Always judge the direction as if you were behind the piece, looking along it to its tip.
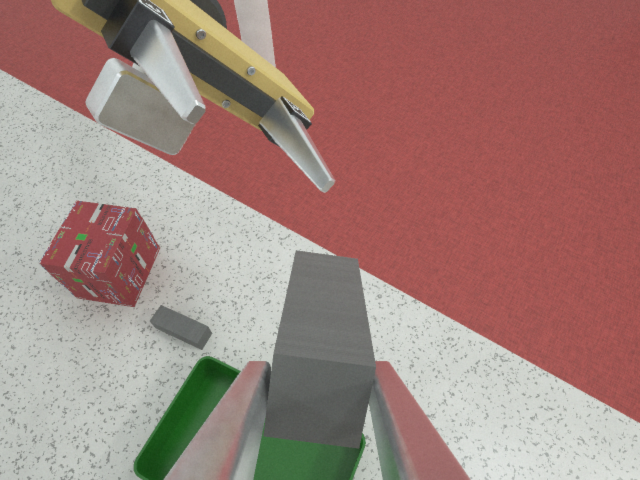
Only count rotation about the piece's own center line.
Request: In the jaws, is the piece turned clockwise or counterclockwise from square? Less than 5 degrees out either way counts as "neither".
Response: clockwise
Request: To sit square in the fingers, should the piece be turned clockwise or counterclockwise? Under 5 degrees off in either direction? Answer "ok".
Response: counterclockwise
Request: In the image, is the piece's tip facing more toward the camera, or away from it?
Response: away
